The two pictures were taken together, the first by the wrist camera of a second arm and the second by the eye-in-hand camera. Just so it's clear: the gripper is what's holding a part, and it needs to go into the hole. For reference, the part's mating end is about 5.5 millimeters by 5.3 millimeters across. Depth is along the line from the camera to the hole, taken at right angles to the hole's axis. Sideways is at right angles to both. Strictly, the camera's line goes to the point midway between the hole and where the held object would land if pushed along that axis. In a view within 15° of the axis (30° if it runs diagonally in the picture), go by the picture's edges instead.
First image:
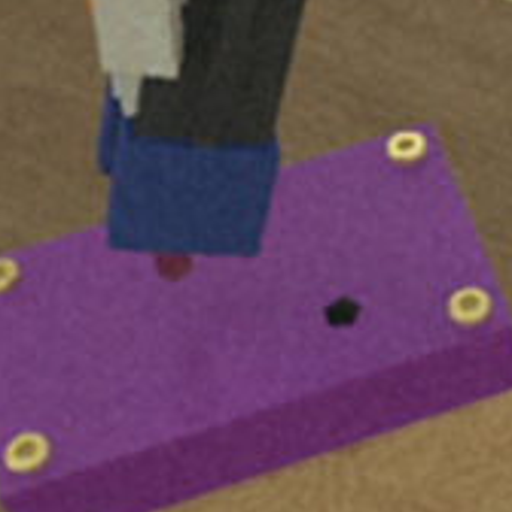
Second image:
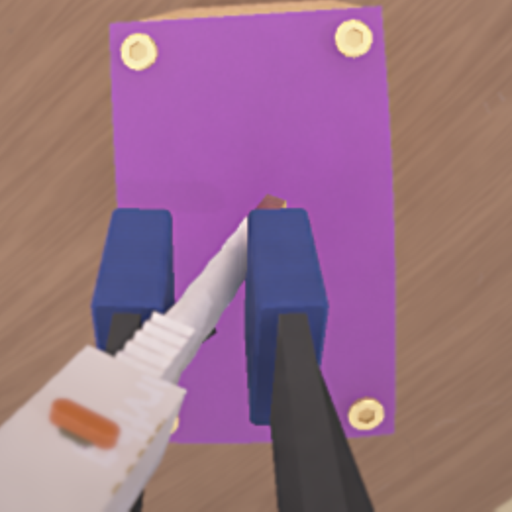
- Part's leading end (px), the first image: (174, 268)
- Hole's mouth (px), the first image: (342, 312)
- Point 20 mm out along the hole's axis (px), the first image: (314, 228)
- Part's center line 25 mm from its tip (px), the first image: (163, 181)
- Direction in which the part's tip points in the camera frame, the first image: [-0.14, 0.54, 0.83]
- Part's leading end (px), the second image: (273, 209)
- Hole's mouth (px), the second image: (198, 327)
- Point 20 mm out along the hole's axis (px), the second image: (183, 368)
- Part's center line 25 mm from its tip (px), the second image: (229, 269)
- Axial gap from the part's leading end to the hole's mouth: 6.4 mm
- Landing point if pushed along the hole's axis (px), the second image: (273, 203)
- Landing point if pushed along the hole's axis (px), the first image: (185, 294)
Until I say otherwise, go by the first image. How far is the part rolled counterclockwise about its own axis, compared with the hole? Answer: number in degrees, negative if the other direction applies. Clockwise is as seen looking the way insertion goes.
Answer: -21
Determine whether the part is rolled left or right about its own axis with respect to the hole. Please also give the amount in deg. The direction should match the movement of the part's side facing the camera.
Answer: 21 deg left
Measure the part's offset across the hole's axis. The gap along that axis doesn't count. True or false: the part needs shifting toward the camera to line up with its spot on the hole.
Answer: True
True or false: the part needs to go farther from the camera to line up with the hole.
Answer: False
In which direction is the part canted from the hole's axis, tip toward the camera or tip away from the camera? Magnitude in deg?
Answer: 14 deg away
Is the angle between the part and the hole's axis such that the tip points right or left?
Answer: Left
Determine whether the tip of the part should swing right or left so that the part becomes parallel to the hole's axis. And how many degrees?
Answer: 9 deg right
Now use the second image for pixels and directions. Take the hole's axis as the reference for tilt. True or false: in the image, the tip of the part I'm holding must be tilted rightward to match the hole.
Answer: False
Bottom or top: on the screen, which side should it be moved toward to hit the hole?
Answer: bottom
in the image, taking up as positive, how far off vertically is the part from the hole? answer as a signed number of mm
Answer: +23.2 mm
